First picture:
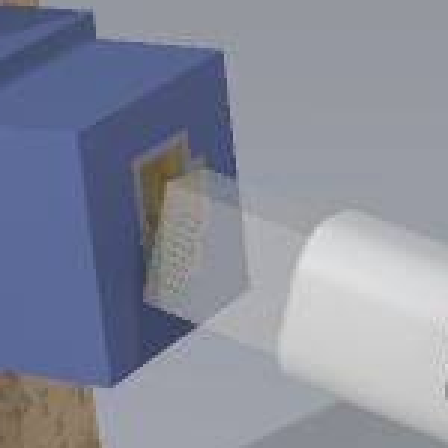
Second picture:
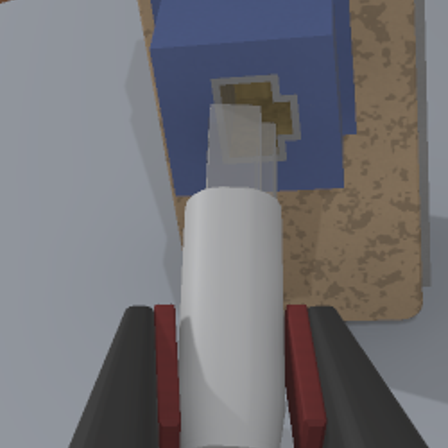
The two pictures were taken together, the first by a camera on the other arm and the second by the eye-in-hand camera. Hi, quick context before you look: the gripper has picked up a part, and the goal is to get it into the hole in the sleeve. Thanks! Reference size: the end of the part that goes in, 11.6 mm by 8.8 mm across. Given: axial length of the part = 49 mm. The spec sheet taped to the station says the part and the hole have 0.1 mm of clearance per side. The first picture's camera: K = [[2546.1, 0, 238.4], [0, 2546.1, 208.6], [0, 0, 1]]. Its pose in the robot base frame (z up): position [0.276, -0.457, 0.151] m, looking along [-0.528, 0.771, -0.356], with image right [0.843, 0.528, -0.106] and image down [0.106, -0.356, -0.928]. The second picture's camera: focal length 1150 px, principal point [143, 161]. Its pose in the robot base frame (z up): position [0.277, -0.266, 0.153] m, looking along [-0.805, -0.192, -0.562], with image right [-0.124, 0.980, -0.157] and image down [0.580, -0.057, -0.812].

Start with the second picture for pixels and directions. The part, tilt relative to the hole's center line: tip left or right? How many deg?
3.9° left
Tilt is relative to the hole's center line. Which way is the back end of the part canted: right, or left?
It's canted right.
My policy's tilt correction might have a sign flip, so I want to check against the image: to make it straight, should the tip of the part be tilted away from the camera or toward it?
The tip should be tilted away from the camera.
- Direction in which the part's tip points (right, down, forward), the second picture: [0.06, -0.77, 0.64]
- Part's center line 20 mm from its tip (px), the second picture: [231, 254]
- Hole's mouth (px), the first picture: [168, 215]
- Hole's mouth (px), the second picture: [249, 120]
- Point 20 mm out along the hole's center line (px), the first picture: [358, 240]
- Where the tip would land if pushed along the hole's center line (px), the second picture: [234, 125]
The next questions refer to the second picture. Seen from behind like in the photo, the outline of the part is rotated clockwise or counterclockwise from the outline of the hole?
clockwise
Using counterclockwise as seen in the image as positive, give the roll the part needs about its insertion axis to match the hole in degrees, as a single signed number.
10.1
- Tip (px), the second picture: [233, 132]
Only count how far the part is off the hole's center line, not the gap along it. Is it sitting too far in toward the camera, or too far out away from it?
Too far out away from it
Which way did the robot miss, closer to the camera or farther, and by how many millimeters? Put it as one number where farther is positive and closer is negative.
+1.1 mm
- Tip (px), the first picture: [171, 233]
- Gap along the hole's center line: 1.7 mm
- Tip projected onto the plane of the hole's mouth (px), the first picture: [155, 231]
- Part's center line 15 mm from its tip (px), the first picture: [315, 290]
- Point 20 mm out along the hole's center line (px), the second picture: [241, 211]
